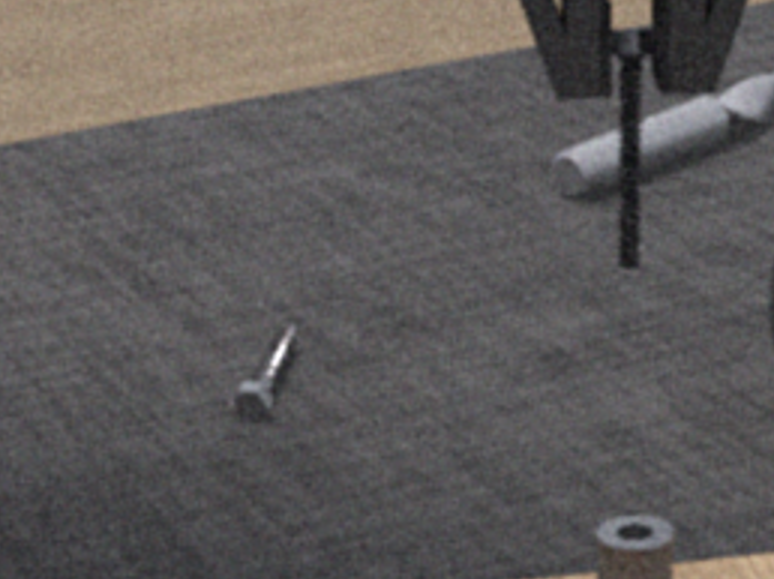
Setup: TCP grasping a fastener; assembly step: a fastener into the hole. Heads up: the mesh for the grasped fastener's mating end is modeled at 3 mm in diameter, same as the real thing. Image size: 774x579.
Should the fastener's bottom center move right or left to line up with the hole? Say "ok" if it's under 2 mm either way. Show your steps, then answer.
Bottom at (629, 272), hole at (635, 532)
Gap along the axis ≈ 29.6 mm
Pushed straight in, it lands at (633, 529)
Its miss has a component of 2.1 px left
Scale that way ≈ 9.38 px/mm
Offset = 2.1 / 9.38 = 0.2 mm
=> ok
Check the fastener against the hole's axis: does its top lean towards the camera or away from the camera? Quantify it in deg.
22 degrees away
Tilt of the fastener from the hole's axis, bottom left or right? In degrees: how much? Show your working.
Bottom at (629, 272)
20 mm back along its center line: (630, 79)
If it were straight, that would be at (626, 88)
The difference has a component of 4.7 px right
At about 9.79 px/mm, that's 4.7 / 9.79 = 0.5 mm
Its top leans asin(0.5 / 20) = 1° that way, so its bottom points left
=> 1 degree left
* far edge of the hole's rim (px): (635, 523)
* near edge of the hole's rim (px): (635, 540)
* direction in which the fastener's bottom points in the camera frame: [-0.01, 1.00, 0.00]
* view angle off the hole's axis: 64 degrees
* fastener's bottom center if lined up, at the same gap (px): (631, 274)
